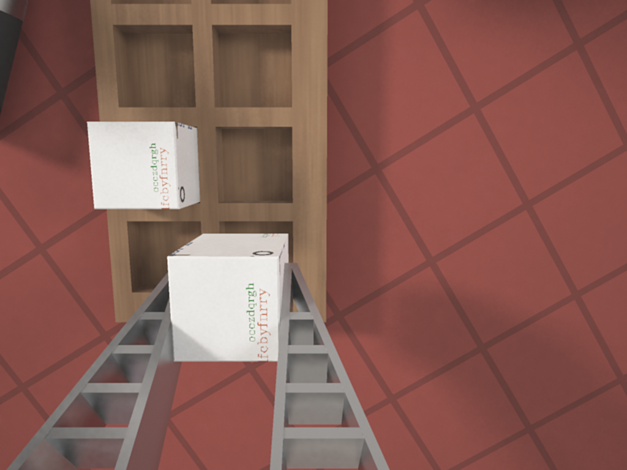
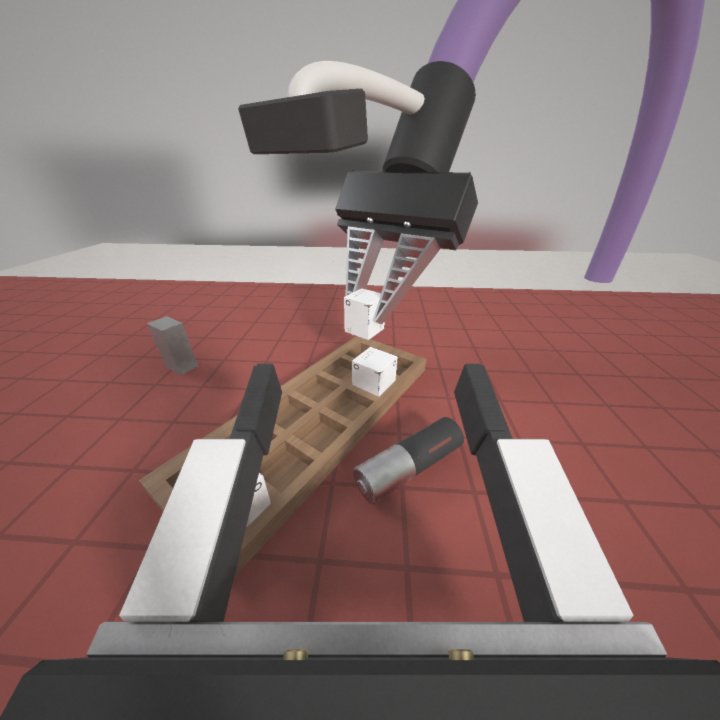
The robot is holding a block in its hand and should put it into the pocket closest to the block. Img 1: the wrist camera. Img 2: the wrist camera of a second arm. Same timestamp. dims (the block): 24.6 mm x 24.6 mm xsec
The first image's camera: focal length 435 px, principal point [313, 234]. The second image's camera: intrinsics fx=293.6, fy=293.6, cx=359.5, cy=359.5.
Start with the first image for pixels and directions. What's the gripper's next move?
It's lined up and straight, so push it straight in.
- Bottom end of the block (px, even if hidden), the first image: [247, 274]
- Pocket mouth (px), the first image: [256, 257]
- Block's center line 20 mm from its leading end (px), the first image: [234, 294]
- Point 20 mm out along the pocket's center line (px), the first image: [248, 271]
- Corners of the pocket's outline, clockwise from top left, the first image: [218, 221], [293, 221], [293, 292], [221, 292]
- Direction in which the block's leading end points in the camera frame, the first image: [0.01, -0.17, 0.99]
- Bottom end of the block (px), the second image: [364, 330]
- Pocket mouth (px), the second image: [364, 352]
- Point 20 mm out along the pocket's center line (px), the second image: [364, 333]
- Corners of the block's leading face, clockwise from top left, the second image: [345, 331], [361, 321], [383, 329], [368, 339]
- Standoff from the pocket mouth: 22.6 mm
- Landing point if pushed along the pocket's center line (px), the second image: [364, 352]
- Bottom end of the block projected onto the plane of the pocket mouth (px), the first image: [256, 257]
